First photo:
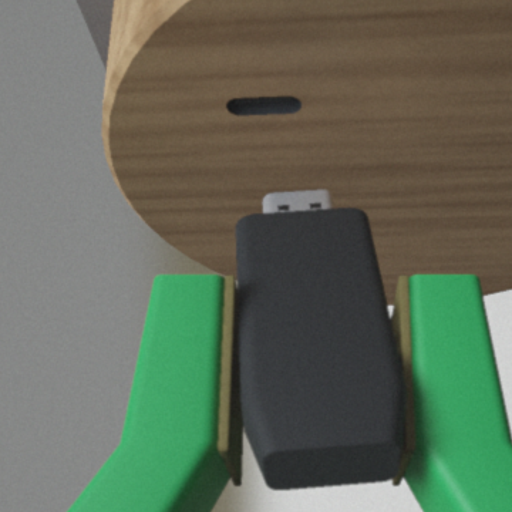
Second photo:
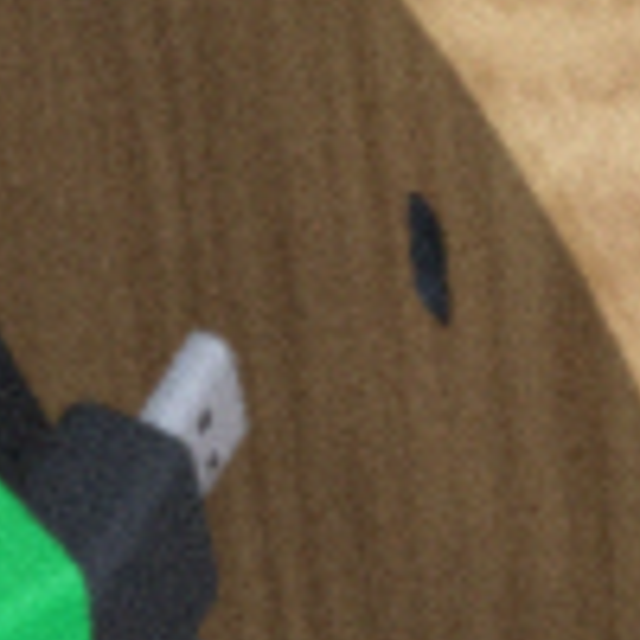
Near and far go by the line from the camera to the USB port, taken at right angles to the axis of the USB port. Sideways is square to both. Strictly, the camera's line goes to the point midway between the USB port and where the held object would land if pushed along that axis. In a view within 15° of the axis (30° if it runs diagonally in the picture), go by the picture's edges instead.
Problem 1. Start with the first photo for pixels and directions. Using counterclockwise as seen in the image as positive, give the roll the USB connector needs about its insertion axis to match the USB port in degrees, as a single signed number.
3
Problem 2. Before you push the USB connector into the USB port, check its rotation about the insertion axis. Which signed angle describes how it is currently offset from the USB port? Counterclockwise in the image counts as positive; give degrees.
-3°
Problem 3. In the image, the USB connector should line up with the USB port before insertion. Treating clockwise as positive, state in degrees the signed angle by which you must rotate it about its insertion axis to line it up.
-3°
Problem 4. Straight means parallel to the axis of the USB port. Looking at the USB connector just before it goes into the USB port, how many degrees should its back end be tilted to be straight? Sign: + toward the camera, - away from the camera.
-23°
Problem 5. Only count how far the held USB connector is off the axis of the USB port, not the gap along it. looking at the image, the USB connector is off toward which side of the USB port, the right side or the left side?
the right side
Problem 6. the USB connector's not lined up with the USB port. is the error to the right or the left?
to the right
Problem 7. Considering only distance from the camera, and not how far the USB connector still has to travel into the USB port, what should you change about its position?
Move it closer to the camera
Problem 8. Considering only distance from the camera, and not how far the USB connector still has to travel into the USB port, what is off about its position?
It is too far from the camera
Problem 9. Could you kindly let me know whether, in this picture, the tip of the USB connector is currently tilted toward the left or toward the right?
The tip is tilted toward the left.
